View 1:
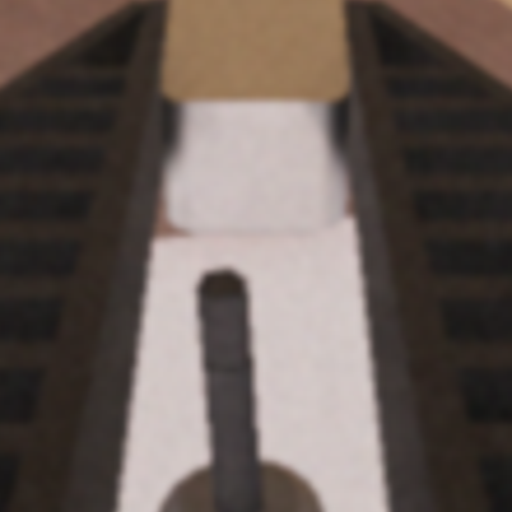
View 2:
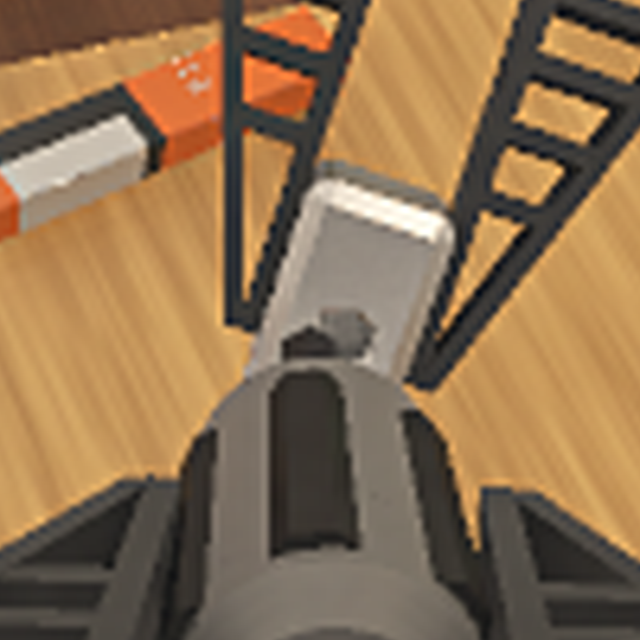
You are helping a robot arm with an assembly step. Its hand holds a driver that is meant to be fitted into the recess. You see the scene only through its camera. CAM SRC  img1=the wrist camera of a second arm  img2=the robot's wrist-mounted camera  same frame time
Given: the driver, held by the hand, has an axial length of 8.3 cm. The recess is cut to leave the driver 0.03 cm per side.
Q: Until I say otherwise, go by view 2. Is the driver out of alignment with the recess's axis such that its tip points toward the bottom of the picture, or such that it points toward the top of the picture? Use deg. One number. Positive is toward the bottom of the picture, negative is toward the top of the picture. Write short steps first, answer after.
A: Tip at (308, 352)
50 mm back along its center line: (320, 535)
If it were straight, that would be at (291, 525)
The difference has a component of 10.1 px toward the bottom of the picture
At about 12.53 px/mm, that's 10.1 / 12.53 = 0.8 mm
Its rear end leans asin(0.8 / 50) = 1° that way, so its tip points toward the top of the picture
Answer: -1
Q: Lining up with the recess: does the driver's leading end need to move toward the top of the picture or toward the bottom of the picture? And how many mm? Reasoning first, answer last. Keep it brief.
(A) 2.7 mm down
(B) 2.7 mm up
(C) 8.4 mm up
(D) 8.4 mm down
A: Tip at (308, 352), recess at (344, 338)
Gap along the axis ≈ 15.8 mm
Pushed straight in, it lands at (312, 314)
Its miss has a component of 24.7 px toward the top of the picture
Scale that way ≈ 9.12 px/mm
Offset = 24.7 / 9.12 = 2.7 mm
Answer: A
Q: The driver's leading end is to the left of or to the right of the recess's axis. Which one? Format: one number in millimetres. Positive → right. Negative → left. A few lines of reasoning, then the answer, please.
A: Tip at (308, 352), recess at (344, 338)
Gap along the axis ≈ 15.8 mm
Pushed straight in, it lands at (312, 314)
Its miss has a component of 32.2 px left
Scale that way ≈ 9.39 px/mm
Offset = 32.2 / 9.39 = 3.4 mm
Answer: -3.4
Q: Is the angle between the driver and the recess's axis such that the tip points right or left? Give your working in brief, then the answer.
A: Tip at (308, 352)
50 mm back along its center line: (320, 535)
If it were straight, that would be at (291, 525)
The difference has a component of 28.6 px right
At about 13.34 px/mm, that's 28.6 / 13.34 = 2.1 mm
Its rear end leans asin(2.1 / 50) = 2° that way, so its tip points left
Answer: Left
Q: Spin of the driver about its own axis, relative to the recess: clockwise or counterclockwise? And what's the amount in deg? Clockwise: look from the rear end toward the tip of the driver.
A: Hard to tell from this view: probably between 14° counterclockwise and 42° counterclockwise. A closer look or another angle would help.
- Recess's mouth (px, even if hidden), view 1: (260, 150)
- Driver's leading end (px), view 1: (221, 281)
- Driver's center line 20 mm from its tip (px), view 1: (232, 419)
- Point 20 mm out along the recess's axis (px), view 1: (260, 303)
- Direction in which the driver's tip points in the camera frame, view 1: [-0.05, -0.86, -0.50]
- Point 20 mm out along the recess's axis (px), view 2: (342, 390)
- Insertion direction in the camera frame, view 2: [0.00, -0.31, 0.95]
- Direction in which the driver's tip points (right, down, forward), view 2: [-0.04, -0.33, 0.94]
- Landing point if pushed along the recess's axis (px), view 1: (219, 158)
